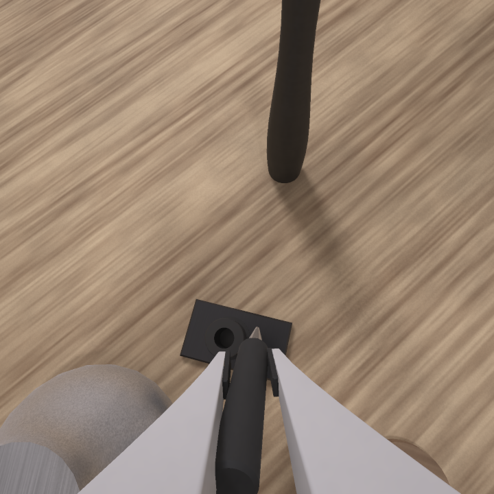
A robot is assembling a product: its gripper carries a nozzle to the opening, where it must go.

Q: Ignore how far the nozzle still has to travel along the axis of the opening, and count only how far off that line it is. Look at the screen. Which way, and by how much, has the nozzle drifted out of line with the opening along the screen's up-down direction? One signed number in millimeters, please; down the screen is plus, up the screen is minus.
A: -4 mm
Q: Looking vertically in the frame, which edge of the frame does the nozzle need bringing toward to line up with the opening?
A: The bottom edge
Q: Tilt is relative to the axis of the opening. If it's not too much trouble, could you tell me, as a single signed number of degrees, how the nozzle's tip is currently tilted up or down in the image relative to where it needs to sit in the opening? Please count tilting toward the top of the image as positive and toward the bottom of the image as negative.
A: +27°
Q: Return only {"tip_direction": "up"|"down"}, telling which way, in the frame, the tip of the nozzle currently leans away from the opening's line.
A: {"tip_direction": "up"}
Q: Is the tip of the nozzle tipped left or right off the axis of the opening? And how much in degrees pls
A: right, 3°
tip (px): (257, 328)
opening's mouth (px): (224, 338)
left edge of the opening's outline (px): (214, 338)
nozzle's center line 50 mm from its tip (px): (245, 402)
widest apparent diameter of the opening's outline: 21 px
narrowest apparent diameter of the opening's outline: 20 px
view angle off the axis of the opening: 8°
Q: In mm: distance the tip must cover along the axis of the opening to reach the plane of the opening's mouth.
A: Unclear from nearly end-on: probably 0 to 14 mm. A look from the side would settle it.
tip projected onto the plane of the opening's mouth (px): (257, 328)
